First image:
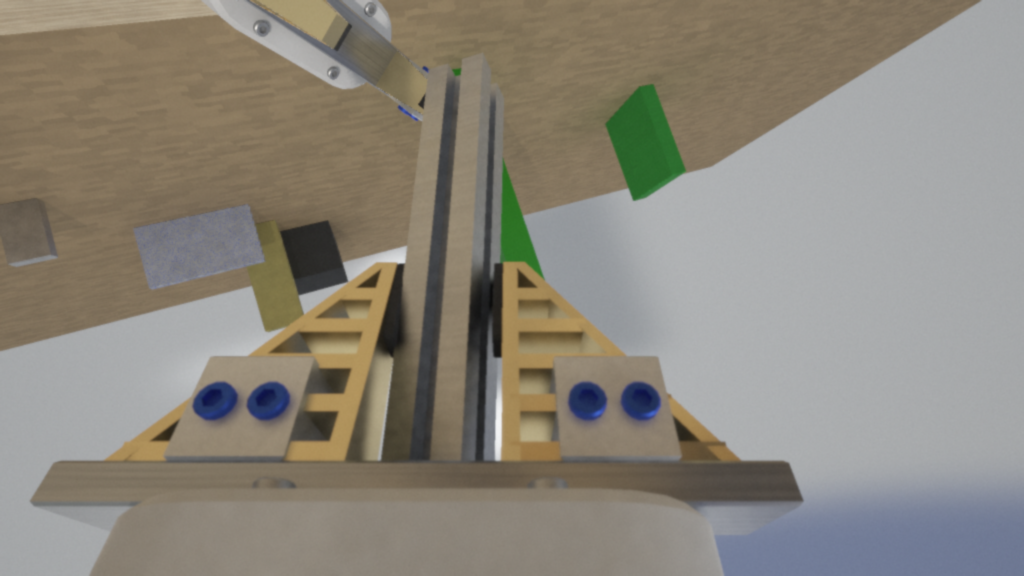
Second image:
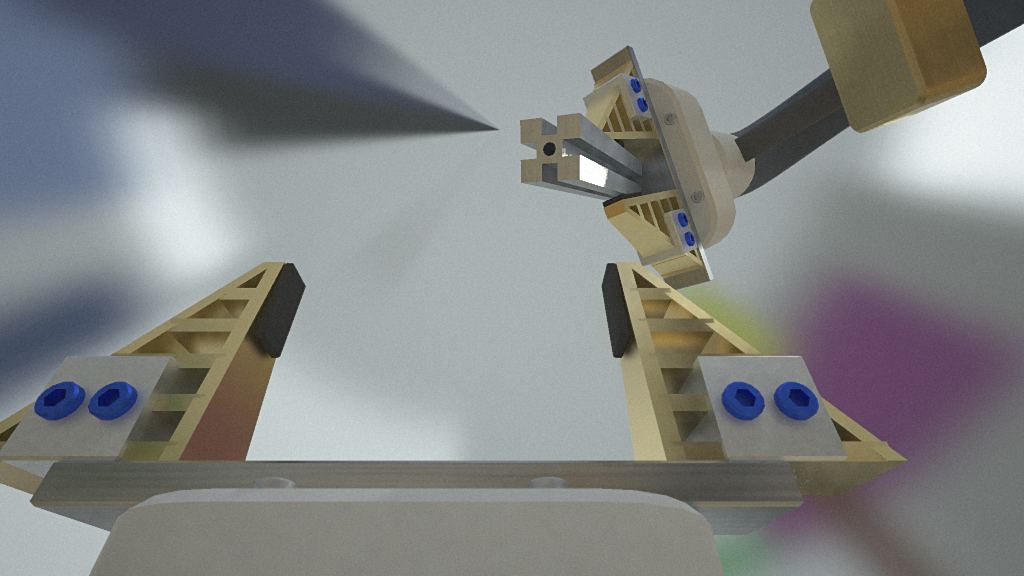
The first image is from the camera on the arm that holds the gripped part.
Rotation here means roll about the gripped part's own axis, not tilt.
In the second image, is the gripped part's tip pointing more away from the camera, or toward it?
Toward

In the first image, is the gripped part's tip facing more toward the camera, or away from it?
Away

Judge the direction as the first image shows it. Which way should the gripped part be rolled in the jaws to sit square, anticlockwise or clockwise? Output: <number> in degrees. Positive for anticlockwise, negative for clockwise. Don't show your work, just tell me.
-20

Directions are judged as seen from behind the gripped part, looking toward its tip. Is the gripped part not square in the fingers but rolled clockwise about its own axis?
No
